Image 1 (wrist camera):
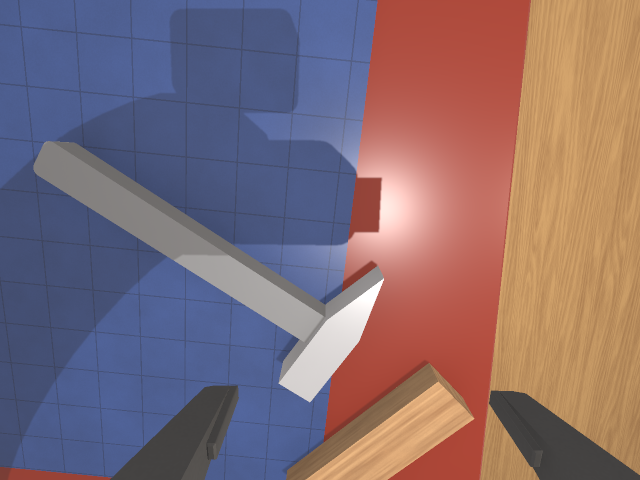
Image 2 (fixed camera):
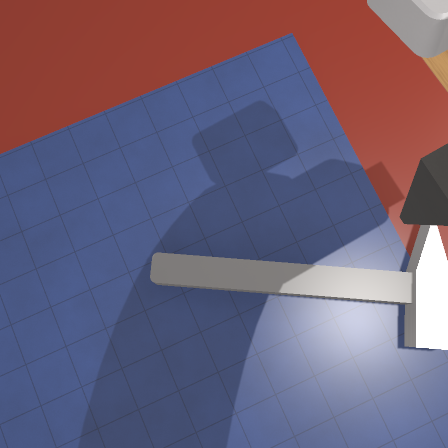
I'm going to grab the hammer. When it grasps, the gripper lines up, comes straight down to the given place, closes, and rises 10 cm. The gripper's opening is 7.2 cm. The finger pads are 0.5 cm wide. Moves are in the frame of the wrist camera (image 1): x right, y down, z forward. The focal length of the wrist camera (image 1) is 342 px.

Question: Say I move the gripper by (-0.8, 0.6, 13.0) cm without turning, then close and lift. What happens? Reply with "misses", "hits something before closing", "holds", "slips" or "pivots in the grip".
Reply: hits something before closing
